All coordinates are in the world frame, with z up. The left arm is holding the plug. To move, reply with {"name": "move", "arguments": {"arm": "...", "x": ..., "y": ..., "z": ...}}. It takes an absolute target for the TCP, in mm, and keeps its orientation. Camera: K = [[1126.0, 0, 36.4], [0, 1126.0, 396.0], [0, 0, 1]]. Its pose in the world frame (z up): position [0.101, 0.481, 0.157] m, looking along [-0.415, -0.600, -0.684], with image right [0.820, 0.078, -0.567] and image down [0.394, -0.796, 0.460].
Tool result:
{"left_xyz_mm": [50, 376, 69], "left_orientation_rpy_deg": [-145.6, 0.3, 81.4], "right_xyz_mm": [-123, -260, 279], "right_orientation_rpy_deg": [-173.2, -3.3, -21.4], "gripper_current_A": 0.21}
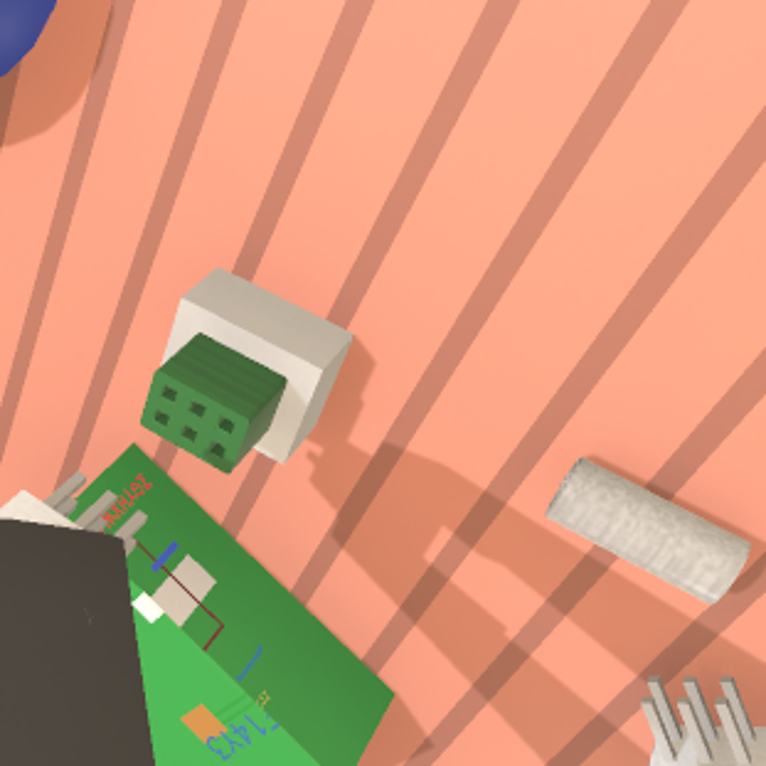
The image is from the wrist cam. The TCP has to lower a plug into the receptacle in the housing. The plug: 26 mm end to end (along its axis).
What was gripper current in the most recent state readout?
0.21 A
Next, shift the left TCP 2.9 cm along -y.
{"name": "move", "arguments": {"arm": "left", "x": 50, "y": 347, "z": 69}}
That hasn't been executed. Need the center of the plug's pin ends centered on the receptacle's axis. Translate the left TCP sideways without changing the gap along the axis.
{"name": "move", "arguments": {"arm": "left", "x": 50, "y": 377, "z": 69}}
